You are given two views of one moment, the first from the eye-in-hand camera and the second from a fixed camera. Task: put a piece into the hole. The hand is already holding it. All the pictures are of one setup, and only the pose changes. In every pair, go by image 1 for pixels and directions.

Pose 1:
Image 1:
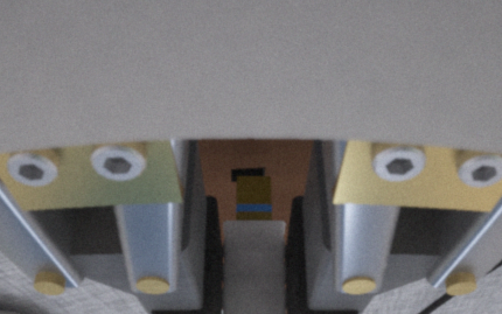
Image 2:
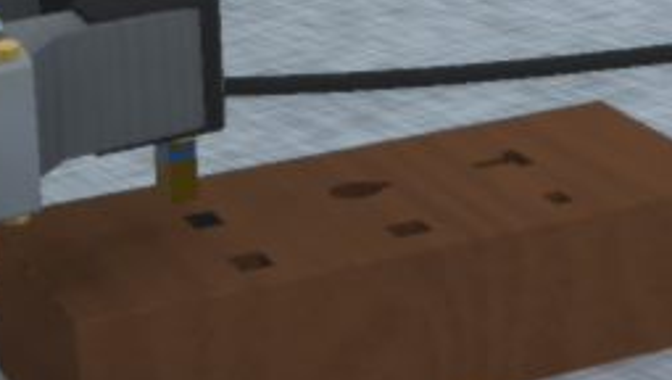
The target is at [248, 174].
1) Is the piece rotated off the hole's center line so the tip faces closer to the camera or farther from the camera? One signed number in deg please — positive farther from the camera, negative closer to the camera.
1.1

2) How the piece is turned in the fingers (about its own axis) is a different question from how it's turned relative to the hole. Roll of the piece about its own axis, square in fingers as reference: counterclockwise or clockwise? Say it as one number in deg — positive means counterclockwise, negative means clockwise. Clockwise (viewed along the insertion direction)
0.0

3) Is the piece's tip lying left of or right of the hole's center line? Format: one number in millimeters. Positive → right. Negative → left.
1
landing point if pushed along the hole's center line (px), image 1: [251, 164]

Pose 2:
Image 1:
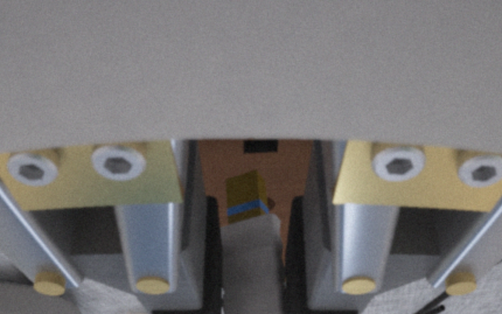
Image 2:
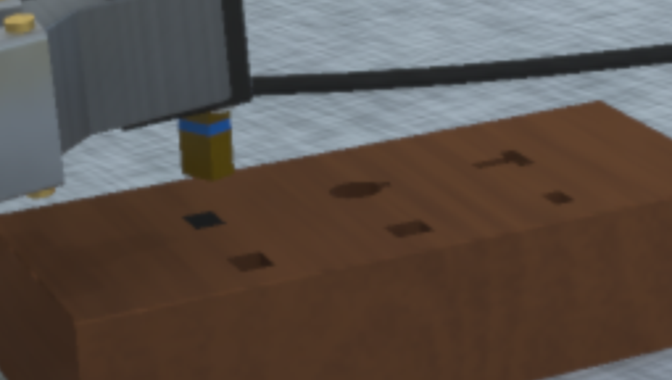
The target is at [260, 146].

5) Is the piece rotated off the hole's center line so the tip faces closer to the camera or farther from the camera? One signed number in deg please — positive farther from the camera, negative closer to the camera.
0.0

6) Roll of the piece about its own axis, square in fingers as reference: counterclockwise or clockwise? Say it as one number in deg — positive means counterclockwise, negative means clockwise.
24.6

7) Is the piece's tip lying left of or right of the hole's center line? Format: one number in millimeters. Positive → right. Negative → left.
-4
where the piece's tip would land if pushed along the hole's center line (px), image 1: [242, 147]

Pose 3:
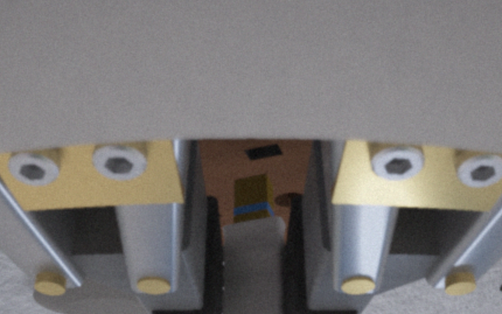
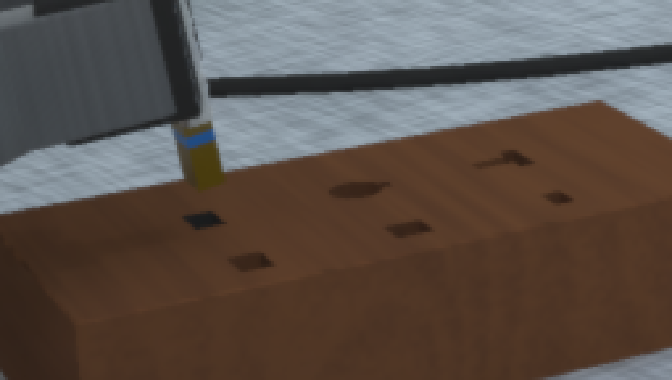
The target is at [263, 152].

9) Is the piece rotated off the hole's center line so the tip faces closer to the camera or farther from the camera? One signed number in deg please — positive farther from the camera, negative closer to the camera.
8.4

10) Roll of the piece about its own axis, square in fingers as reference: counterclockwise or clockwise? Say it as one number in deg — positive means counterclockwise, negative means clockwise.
19.2

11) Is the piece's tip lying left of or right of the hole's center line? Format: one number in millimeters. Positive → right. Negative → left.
-3
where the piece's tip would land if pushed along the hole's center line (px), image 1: [252, 154]

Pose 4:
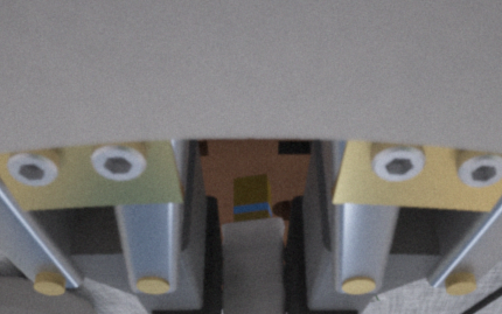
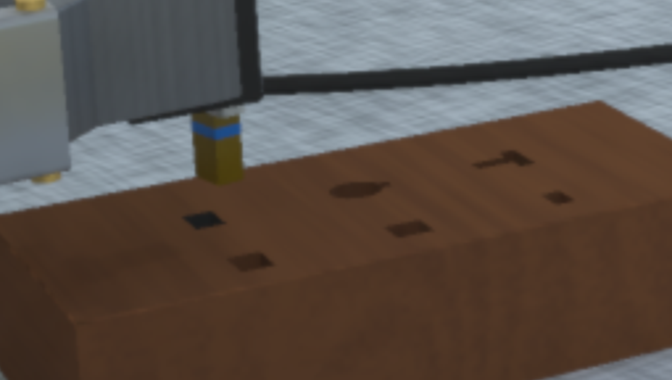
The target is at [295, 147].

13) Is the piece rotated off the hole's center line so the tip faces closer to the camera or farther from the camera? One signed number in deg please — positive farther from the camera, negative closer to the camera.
0.0

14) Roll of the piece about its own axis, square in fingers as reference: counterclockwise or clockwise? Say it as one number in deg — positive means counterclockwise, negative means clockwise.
12.3

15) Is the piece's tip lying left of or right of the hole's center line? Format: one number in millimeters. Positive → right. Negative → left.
-11
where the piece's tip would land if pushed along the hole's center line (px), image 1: [251, 148]

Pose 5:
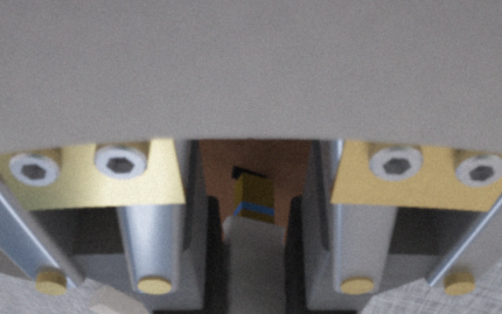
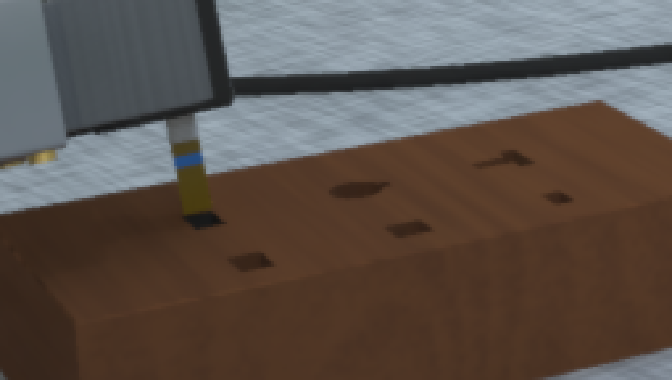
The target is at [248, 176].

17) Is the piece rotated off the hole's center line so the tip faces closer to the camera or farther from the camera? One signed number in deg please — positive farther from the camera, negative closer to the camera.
3.4

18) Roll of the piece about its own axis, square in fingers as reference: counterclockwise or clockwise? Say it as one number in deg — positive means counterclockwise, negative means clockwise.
-23.0

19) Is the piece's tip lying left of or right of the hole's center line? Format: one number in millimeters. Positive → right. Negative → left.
2
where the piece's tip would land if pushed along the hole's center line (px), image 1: [255, 177]
